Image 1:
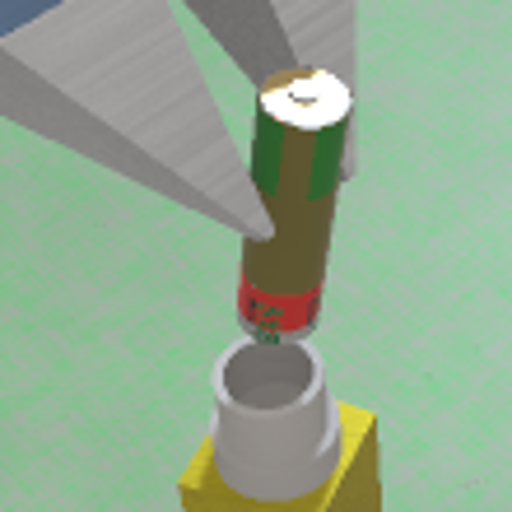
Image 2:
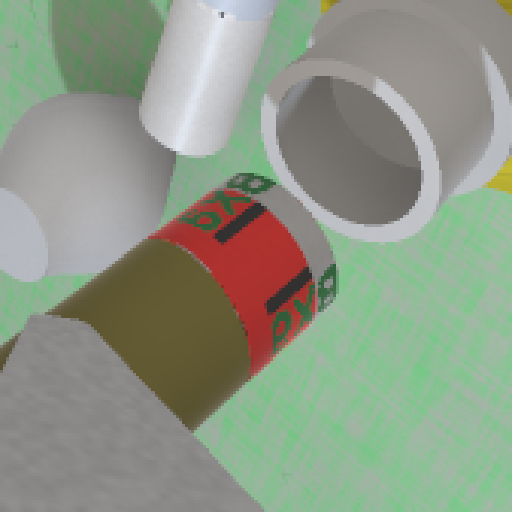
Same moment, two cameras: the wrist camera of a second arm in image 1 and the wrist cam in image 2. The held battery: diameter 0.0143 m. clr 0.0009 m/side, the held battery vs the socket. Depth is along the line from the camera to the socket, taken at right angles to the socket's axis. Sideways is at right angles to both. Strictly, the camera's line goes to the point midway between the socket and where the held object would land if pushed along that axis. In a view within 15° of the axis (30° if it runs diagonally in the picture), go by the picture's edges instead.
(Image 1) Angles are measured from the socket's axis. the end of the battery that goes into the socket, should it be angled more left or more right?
right

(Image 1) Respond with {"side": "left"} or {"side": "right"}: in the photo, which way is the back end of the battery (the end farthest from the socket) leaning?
{"side": "right"}

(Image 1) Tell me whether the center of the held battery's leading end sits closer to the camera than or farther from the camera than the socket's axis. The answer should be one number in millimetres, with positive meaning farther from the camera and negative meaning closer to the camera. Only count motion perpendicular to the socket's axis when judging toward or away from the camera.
2

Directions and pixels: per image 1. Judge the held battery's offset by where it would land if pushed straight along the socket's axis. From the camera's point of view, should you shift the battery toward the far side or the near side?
The near side
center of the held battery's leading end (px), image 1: (277, 314)
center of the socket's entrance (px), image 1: (268, 373)
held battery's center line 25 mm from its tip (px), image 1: (290, 213)
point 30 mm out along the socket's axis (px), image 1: (252, 257)
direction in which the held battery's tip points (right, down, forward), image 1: [-0.17, 0.72, 0.67]
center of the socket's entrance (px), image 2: (345, 150)
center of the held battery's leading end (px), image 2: (277, 240)
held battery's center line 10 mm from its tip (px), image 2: (208, 297)
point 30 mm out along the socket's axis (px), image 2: (178, 314)
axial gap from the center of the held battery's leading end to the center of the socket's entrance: 12 mm
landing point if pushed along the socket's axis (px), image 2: (337, 180)
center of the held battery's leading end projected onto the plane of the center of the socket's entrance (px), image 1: (283, 360)

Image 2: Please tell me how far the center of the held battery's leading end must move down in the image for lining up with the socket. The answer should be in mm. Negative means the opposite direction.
-1

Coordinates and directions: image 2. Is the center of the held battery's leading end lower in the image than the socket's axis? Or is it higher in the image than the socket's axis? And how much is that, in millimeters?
1 mm lower
